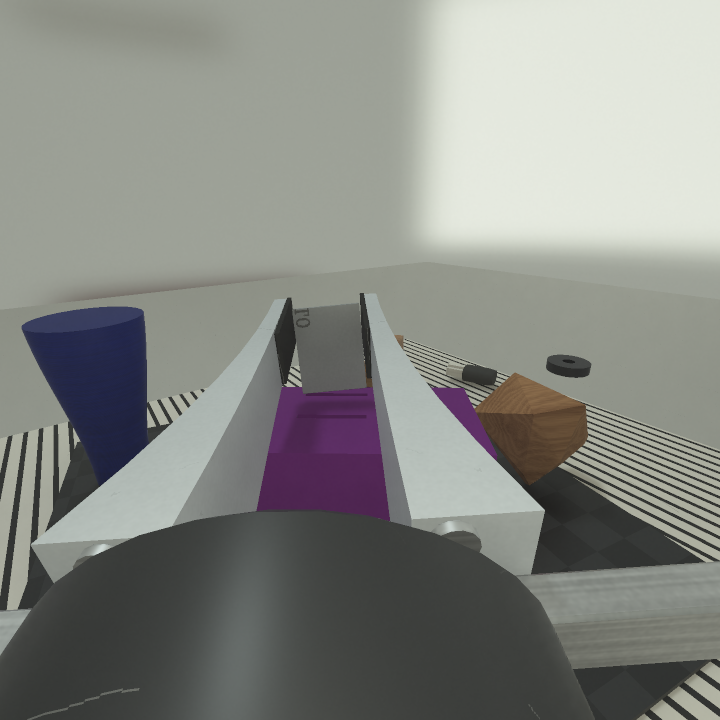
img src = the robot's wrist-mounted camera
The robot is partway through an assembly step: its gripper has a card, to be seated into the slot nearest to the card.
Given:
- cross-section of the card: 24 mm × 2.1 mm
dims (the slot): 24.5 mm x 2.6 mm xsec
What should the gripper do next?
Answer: Tilt the card's rear end 4° to the right and 6° nearer to the camera, pivoting on its bottom. Roll it 4° clockwise, as seen from its rear end. Shift the card 5.2 mm further from the camera. Then guide it straight in.
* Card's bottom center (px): [334, 390]
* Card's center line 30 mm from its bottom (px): [326, 311]
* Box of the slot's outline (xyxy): [304, 393, 367, 396]
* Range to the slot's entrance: 16.0 cm
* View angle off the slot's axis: 65°
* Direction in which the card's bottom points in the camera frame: [0.09, 0.96, 0.25]
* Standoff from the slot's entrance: 4.3 mm
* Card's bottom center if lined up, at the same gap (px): [335, 384]
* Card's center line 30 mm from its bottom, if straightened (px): [332, 312]
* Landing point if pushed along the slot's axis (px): [335, 400]
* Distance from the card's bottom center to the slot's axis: 5.2 mm
